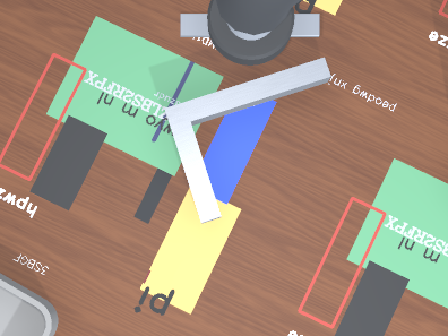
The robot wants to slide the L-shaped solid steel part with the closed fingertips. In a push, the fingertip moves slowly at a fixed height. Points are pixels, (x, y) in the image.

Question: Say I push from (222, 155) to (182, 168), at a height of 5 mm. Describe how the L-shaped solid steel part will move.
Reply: It slides, and turns clockwise by about 10° (seen from above).

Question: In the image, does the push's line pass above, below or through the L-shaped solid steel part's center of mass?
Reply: Below it

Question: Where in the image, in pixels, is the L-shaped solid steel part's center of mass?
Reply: (228, 123)
